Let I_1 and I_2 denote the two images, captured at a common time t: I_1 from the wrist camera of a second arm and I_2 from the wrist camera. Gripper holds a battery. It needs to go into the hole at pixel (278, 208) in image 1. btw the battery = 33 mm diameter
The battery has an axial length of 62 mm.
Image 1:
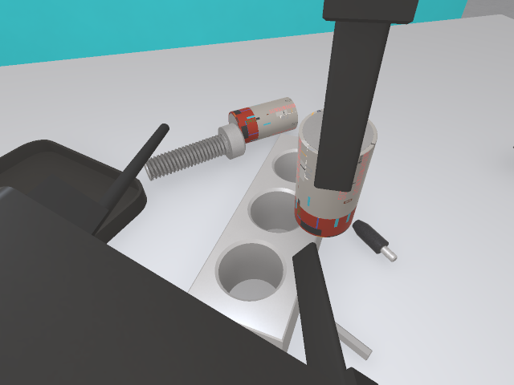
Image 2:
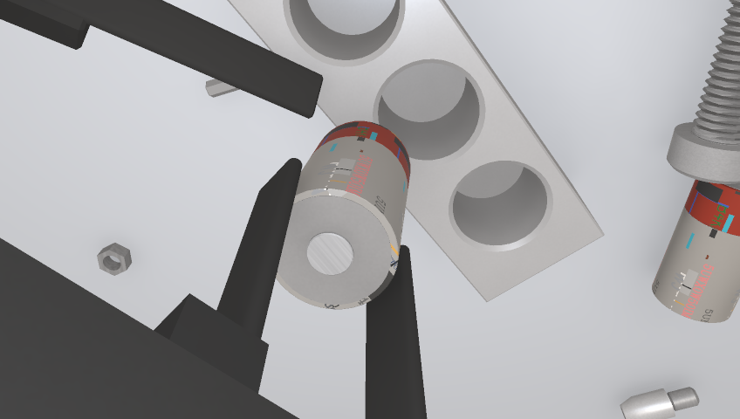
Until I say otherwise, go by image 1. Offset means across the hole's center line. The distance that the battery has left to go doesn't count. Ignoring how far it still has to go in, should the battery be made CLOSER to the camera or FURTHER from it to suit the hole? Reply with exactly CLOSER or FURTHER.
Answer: FURTHER
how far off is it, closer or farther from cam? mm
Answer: closer, 7.0 mm
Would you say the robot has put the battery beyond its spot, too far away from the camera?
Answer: No
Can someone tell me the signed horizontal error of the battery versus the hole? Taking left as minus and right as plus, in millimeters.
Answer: +26.6 mm
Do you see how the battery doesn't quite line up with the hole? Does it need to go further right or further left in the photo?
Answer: It needs to go further left.
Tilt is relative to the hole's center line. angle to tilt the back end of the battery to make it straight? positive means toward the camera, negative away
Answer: -7°
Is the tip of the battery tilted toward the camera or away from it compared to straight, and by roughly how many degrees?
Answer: Away from the camera, 7°
